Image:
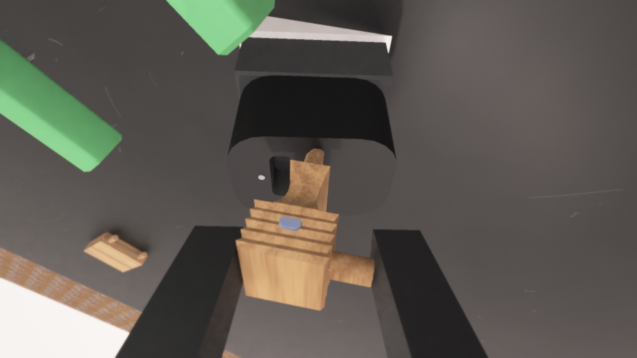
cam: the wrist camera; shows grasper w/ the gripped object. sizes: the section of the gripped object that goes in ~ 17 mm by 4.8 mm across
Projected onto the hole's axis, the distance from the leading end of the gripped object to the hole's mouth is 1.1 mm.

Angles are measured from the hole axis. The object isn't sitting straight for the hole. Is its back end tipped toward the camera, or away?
Toward
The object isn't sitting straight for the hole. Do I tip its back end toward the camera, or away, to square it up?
Away
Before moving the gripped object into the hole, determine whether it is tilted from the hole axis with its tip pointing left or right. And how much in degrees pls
11.4° right
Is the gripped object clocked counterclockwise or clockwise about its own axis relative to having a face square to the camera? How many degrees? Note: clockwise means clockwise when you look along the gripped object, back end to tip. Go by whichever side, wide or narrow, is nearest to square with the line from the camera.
10.2° counterclockwise
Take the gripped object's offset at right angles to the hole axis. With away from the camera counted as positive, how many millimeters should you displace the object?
7.4 mm
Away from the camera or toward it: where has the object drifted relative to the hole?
Toward it
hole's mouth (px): (281, 177)
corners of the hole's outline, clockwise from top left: (268, 155), (291, 156), (293, 195), (272, 195)
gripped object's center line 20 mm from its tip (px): (301, 215)
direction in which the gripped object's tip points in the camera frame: [0.18, -0.68, 0.71]
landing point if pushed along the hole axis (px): (317, 162)
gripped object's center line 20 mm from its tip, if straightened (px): (316, 222)
